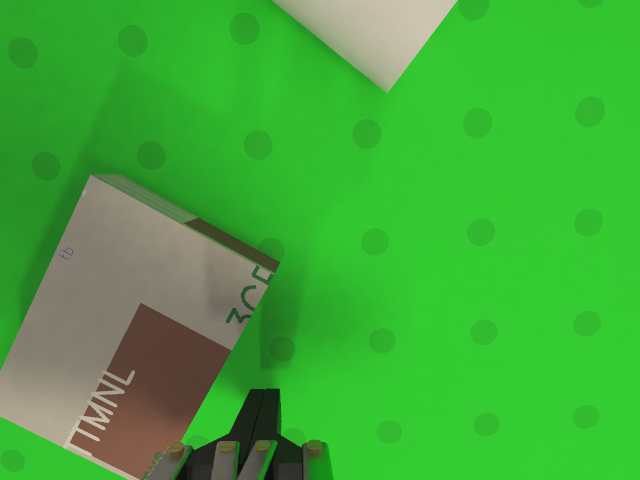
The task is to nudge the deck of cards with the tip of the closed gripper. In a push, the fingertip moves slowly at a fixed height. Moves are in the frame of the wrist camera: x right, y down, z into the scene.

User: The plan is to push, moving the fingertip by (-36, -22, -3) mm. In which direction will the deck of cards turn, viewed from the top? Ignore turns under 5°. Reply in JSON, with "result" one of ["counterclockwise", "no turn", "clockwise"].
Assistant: {"result": "no turn"}
